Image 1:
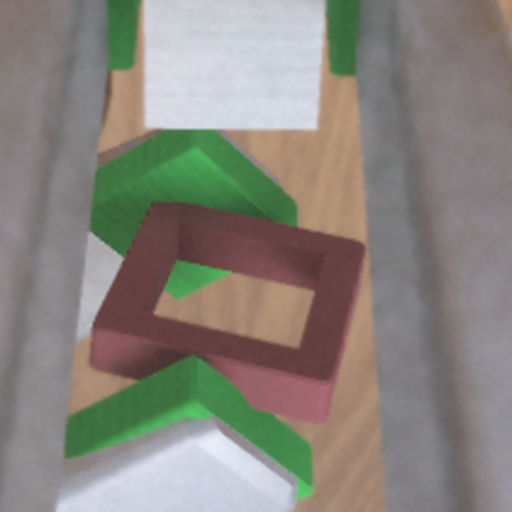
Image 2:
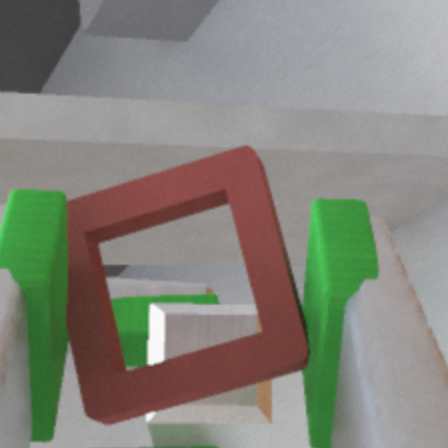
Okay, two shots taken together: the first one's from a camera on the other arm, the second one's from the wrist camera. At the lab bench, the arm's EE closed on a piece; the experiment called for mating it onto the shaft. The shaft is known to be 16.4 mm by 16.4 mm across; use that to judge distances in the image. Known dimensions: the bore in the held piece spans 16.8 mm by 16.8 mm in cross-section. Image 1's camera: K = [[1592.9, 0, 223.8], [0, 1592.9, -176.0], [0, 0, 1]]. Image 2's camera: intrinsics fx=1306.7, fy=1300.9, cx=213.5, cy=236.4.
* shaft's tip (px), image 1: (229, 85)
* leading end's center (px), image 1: (236, 281)
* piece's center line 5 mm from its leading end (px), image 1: (231, 319)
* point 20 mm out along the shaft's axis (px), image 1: (226, 223)
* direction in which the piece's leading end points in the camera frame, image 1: [0.10, -0.93, -0.35]
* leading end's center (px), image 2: (182, 290)
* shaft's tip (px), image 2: (209, 359)
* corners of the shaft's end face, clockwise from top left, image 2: (164, 313), (257, 314), (256, 405), (161, 404)
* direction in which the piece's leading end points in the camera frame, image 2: [0.23, 0.26, 0.94]
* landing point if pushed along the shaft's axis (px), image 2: (189, 350)
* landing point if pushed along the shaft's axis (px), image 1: (242, 104)
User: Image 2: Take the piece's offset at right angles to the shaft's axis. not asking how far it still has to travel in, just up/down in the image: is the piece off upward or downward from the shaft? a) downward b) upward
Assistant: b
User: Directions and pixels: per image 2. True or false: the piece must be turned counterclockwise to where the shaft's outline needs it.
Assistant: False
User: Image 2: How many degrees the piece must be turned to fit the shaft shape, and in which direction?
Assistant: 14° clockwise
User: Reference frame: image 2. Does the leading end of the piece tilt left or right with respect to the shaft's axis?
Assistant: right
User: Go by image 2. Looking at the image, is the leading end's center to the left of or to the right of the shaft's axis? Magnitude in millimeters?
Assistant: left, 3 mm
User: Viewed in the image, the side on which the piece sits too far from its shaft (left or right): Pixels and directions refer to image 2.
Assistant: Left
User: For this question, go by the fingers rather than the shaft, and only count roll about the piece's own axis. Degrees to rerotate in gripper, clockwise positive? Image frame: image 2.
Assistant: +15°
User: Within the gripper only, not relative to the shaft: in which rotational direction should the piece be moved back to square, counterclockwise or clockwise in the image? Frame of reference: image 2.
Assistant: Clockwise
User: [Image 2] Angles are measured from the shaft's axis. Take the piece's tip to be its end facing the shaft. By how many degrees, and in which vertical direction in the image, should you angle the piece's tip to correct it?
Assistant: 5° down
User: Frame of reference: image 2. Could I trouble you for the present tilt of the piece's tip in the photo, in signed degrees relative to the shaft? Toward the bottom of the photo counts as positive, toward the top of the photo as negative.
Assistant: -5°
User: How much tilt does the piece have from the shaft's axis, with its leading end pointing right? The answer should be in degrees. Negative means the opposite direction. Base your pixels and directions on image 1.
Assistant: 4
